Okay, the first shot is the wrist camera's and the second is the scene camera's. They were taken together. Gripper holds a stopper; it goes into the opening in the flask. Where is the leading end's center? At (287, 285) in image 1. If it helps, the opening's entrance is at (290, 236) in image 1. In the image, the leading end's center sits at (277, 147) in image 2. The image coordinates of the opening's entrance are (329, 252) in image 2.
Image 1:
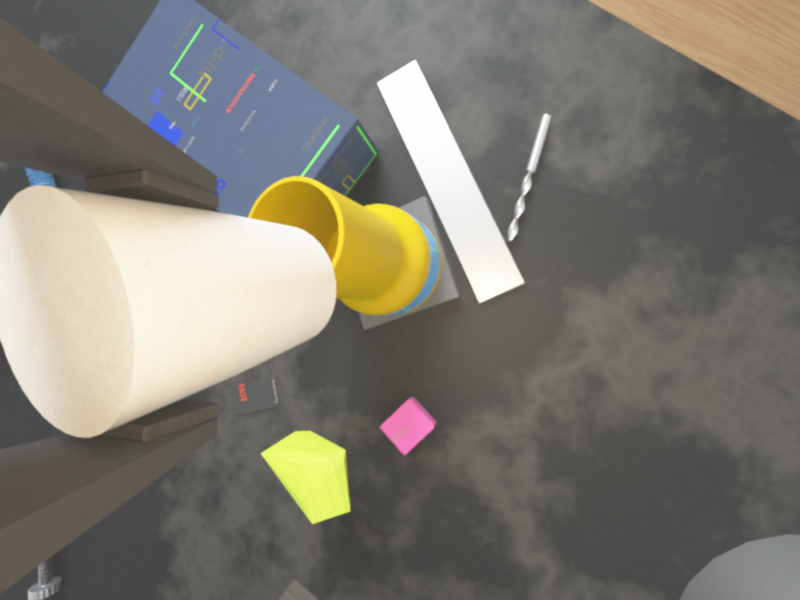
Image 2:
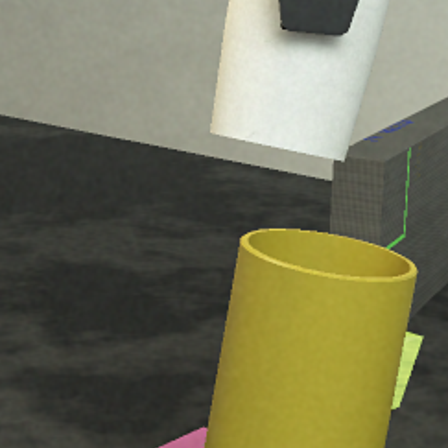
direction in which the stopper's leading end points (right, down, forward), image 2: [-0.21, 0.98, -0.06]
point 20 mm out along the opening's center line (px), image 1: (239, 222)
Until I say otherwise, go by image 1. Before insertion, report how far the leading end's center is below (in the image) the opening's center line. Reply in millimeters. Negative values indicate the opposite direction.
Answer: 13.0
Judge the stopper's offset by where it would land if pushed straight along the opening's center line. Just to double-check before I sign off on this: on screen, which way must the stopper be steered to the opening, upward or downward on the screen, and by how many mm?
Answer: Upward, 13.0 mm
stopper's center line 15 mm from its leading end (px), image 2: (292, 75)
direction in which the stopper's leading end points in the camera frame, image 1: [0.41, -0.14, 0.90]
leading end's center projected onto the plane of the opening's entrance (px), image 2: (263, 226)
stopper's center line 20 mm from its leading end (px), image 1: (217, 294)
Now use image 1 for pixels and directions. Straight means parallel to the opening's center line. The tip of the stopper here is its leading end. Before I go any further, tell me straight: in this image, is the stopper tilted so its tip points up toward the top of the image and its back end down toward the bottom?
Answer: Yes
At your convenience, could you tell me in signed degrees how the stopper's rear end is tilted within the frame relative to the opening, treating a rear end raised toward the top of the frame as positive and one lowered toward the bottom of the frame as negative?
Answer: -9°
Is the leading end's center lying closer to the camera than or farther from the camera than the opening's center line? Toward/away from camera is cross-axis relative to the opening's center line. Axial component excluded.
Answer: closer
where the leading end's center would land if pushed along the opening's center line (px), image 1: (324, 288)
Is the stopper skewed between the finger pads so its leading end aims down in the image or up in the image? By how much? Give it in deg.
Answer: 8° up
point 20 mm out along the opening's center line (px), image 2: (347, 153)
